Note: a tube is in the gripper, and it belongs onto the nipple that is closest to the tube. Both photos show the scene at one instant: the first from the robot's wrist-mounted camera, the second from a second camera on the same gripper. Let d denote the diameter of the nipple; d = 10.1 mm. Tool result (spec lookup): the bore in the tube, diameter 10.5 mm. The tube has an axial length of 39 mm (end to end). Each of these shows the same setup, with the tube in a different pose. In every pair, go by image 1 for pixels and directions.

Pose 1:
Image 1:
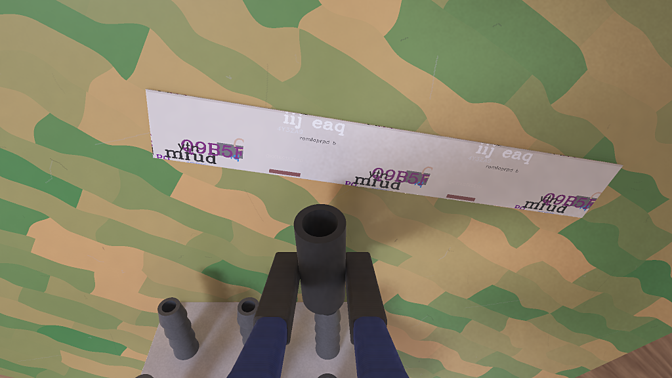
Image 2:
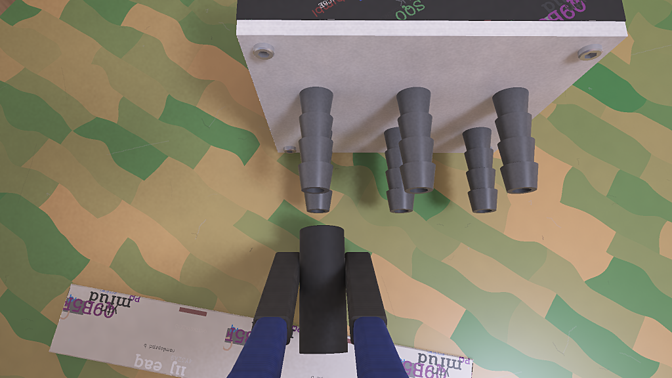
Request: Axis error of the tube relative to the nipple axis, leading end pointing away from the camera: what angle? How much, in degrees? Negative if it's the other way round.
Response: 4

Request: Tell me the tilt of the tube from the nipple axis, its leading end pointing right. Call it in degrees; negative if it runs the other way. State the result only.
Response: 1

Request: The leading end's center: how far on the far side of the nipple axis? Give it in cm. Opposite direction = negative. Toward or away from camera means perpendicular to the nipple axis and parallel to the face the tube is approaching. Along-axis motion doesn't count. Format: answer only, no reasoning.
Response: -0.02

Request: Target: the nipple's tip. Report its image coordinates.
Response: (327, 306)

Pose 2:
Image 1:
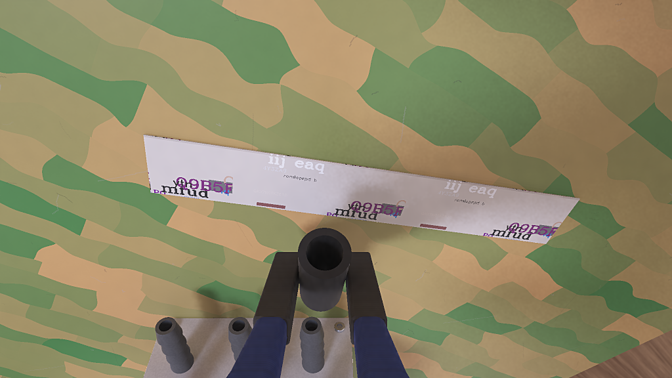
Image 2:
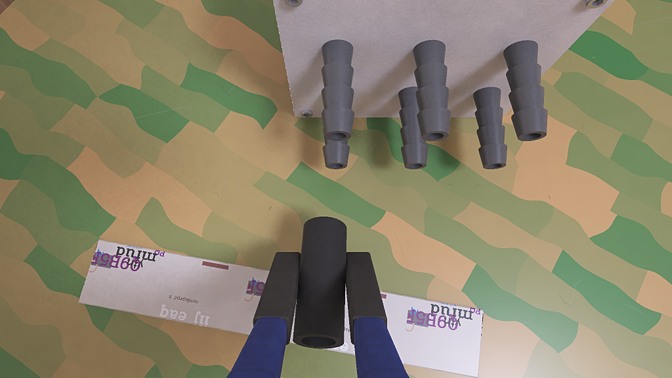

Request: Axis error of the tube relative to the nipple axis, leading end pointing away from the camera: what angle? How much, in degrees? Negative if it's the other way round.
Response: 21

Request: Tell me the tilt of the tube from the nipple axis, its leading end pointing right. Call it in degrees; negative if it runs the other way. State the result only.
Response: -2

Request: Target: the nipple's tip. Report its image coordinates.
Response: (311, 325)

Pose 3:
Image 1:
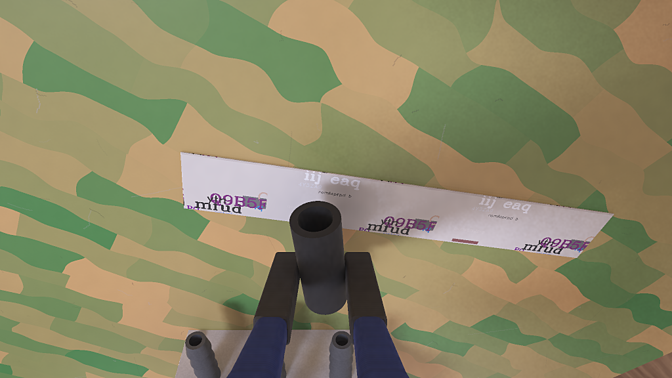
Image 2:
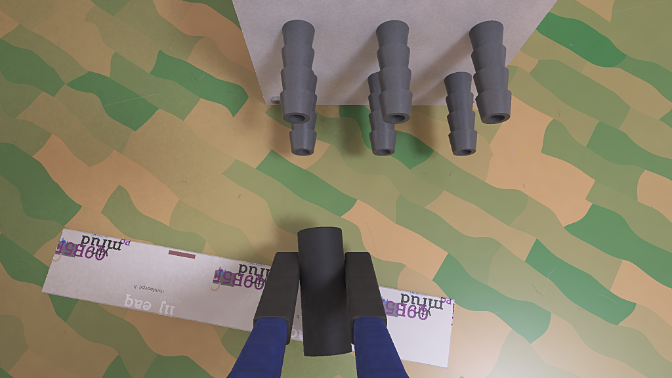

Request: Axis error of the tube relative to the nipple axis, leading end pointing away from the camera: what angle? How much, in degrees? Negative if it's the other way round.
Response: 1

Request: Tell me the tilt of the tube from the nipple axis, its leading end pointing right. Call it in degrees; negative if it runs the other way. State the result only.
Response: 4

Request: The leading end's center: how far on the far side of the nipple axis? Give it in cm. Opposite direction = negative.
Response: 0.04

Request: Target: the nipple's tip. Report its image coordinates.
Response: (341, 339)

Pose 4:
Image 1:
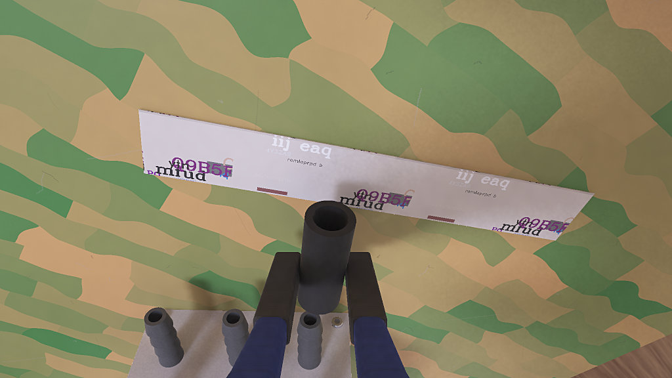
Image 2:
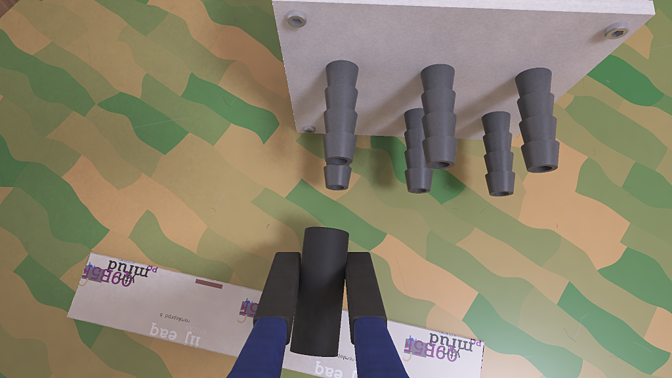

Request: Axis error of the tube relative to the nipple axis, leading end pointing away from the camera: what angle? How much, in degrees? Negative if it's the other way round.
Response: 0

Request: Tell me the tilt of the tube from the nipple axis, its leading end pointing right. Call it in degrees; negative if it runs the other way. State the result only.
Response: -4

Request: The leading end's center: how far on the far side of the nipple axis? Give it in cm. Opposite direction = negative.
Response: -0.06

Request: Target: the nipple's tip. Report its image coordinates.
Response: (310, 319)

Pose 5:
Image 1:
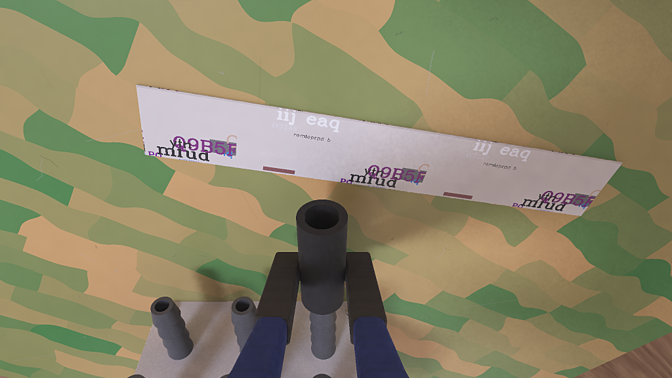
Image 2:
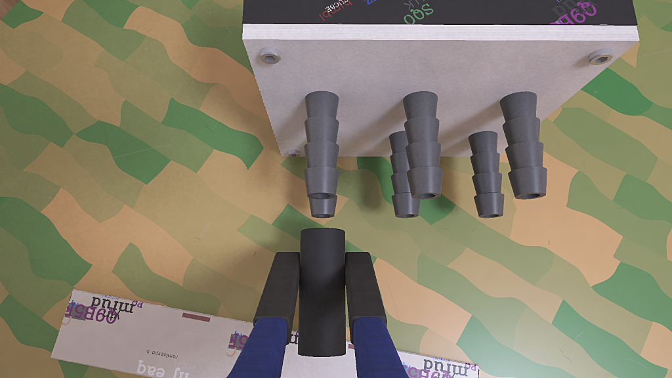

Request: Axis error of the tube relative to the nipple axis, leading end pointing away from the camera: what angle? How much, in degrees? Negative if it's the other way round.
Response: 0

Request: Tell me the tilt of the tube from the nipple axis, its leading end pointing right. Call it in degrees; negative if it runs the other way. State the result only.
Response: 0

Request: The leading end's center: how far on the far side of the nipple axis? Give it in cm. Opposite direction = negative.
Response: 0.01

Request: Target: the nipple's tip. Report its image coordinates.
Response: (322, 305)
